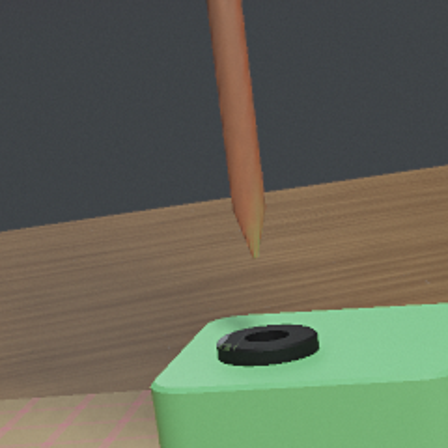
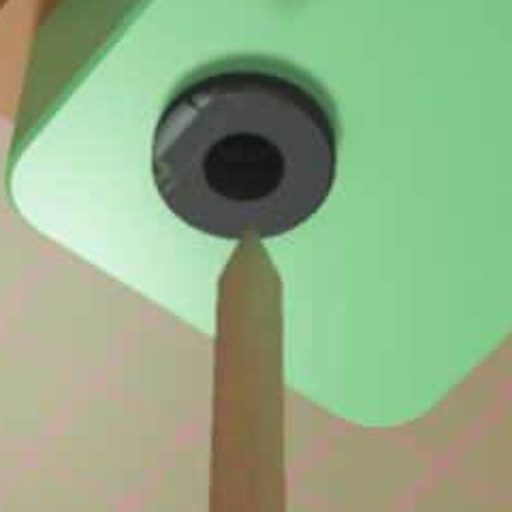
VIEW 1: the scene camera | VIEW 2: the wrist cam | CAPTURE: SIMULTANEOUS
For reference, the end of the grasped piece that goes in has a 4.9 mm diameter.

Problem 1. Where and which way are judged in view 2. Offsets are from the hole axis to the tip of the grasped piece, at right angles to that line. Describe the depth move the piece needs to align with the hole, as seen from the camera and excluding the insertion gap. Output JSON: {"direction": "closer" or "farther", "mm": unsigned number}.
{"direction": "farther", "mm": 1.9}
